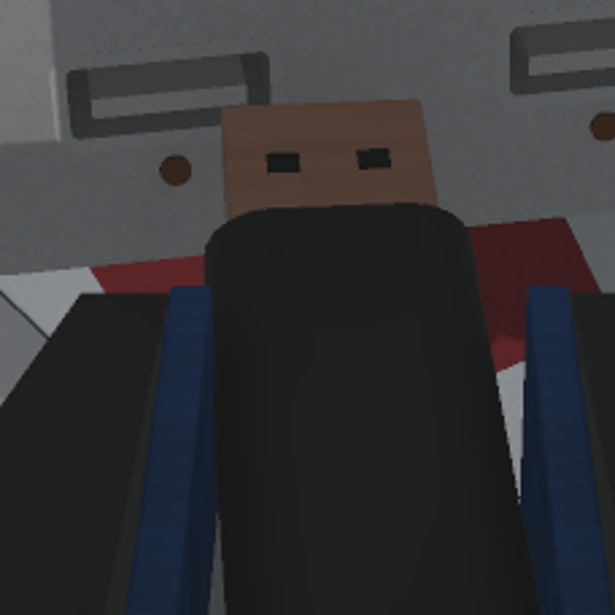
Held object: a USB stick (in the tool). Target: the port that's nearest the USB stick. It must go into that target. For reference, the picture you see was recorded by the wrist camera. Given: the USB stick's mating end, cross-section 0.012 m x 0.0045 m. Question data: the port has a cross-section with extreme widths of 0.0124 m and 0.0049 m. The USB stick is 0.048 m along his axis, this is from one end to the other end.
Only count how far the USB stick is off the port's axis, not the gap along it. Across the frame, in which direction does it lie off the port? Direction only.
right
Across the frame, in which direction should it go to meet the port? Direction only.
left
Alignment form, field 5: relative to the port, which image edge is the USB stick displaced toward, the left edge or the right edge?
Right edge
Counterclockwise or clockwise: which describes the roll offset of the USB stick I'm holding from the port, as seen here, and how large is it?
Clockwise, 1.7°.
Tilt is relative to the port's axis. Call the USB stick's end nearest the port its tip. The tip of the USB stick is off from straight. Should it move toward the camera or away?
away
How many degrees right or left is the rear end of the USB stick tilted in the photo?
5.0° left.
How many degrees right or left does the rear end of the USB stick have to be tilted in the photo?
5.0° right.
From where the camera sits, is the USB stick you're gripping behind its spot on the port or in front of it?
Behind
